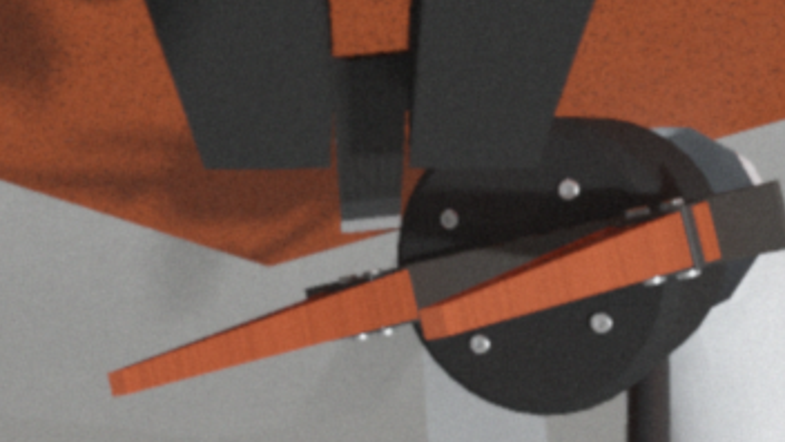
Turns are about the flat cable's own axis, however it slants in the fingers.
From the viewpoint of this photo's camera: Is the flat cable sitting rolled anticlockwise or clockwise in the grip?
Anticlockwise

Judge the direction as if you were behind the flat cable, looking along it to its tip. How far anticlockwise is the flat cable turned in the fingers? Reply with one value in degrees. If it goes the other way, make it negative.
6

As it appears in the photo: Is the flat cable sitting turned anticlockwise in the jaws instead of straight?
Yes

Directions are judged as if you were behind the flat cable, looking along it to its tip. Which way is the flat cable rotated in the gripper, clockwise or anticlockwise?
Anticlockwise
